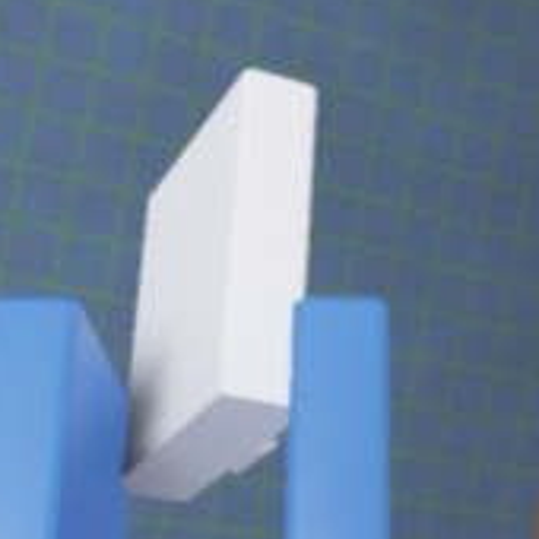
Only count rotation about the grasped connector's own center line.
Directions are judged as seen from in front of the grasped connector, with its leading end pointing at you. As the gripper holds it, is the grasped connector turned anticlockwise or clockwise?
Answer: Anticlockwise
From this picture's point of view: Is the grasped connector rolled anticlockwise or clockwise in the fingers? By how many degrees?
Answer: Clockwise, 26°
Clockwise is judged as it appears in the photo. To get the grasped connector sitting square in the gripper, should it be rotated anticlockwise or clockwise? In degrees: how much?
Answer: Anticlockwise, 26°
